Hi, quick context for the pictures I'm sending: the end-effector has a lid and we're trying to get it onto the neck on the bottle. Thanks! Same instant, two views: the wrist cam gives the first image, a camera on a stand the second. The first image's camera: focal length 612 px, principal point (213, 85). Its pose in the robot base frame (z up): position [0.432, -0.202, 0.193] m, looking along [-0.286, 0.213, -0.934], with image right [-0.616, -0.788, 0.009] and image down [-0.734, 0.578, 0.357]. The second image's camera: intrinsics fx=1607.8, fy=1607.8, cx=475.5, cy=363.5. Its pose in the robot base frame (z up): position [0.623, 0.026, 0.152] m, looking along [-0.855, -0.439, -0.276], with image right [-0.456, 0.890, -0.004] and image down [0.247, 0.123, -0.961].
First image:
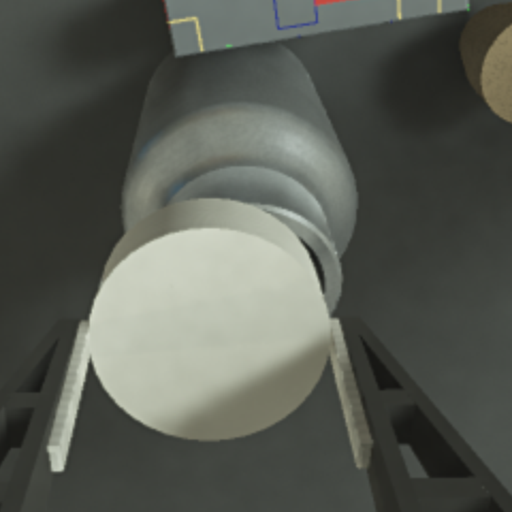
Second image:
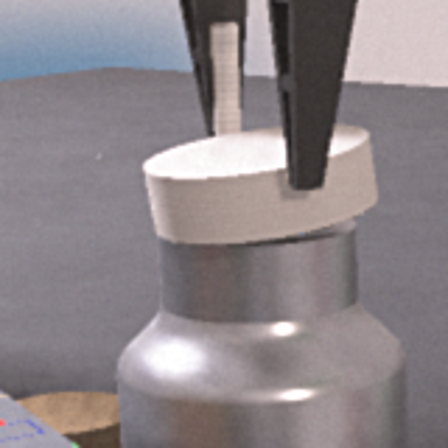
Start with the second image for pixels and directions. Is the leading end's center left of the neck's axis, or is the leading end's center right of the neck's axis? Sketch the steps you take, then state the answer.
Leading end at (267, 213), neck at (257, 221)
Gap along the axis ≈ 2.9 mm
Pushed straight on, it lands at (268, 228)
Its miss has a component of 10.7 px right
Scale that way ≈ 5.11 px/mm
Offset = 10.7 / 5.11 = 2.1 mm
Answer: Right

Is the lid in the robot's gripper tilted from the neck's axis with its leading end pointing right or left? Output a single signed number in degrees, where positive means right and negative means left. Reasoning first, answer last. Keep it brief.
Leading end at (267, 213)
10 mm back along its center line: (259, 163)
If it were straight, that would be at (265, 162)
The difference has a component of 6.5 px left
At about 5.23 px/mm, that's 6.5 / 5.23 = 1.2 mm
Its rear end leans asin(1.2 / 10) = 7° that way, so its leading end points right
Answer: 7

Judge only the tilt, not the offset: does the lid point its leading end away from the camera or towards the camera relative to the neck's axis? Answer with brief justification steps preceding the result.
If it were straight, the lid would be seen about 79° from end-on
It's seen about 77° from end-on
Its rear end leans 79 - 77 = 2° towards the camera, so its leading end points away from the camera
Answer: Away

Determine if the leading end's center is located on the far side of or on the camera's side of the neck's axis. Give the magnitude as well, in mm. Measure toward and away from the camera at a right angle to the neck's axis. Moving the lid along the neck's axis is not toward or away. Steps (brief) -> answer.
The second image: leading end at (267, 213), neck at (257, 221)
The first image: leading end at (209, 298), neck at (246, 289)
Let g be the gap along the axis, d the offset away from the second image's camera, and s the offset to the right in the second image
s ≈ 2.1 mm
In the second image it looks 1.5 mm out along the axis: 0.98 g + 0.19 d = 1.5
In the first image it looks -7.4 mm across the axis (right is positive): 0.92 d - 0.38 s = -7.4
Solving: g = 2.9 mm, d = -7.2 mm
Answer: Camera's side, 7.2 mm
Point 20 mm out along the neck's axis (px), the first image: (253, 366)
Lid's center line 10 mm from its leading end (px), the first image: (209, 329)
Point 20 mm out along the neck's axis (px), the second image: (253, 121)
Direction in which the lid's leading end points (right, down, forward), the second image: [0.12, 0.94, 0.33]
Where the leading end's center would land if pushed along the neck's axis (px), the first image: (209, 288)

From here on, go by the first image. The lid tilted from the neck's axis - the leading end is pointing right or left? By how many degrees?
0°
